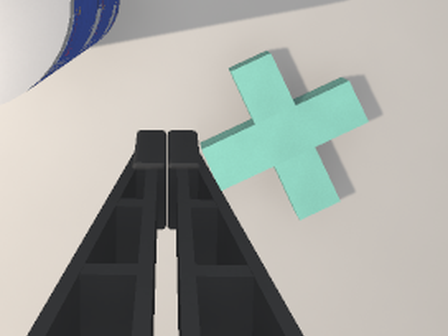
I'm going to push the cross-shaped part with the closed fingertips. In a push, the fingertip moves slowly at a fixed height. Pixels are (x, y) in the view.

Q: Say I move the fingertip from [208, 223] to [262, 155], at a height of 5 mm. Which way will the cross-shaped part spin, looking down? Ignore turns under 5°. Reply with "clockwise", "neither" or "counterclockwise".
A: clockwise
